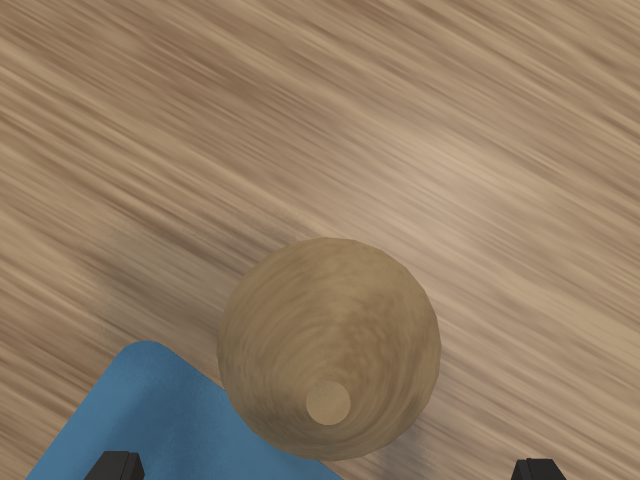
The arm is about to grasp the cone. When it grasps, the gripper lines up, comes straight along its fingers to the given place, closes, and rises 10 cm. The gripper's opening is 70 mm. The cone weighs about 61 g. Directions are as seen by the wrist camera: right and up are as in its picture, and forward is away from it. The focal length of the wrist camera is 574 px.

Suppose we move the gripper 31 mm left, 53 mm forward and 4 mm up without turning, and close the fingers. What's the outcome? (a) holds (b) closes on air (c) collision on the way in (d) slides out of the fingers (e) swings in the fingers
c

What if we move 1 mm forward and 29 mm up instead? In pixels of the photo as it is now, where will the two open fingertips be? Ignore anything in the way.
(144, 310) and (511, 314)

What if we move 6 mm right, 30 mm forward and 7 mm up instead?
(206, 383) and (495, 388)

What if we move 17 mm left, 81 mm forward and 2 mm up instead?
(166, 362) and (378, 365)
